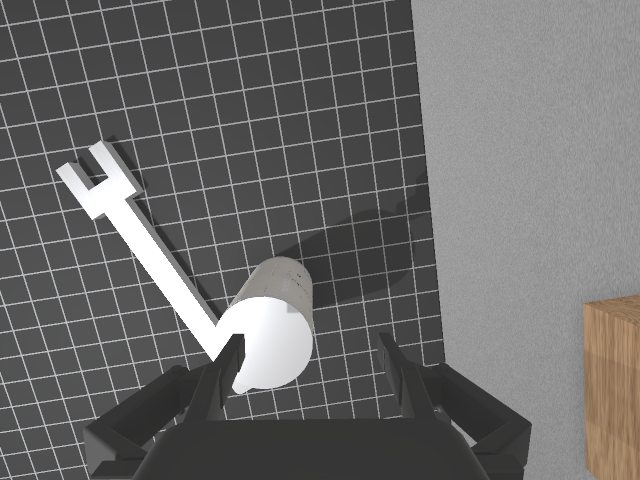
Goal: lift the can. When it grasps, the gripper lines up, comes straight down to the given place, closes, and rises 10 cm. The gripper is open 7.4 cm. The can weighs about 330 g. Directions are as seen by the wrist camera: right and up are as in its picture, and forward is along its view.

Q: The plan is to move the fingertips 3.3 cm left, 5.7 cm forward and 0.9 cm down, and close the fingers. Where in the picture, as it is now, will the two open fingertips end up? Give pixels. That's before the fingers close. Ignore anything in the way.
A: [218, 331] and [319, 330]

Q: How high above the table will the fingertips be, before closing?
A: 9.9 cm

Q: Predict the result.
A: It's held firmly, and lifts cleanly.

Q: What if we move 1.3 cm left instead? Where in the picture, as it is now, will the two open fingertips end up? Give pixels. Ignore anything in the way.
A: [220, 345] and [353, 344]

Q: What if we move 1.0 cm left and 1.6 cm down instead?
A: [226, 374] and [359, 373]

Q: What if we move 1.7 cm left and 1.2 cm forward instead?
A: [221, 338] and [345, 338]
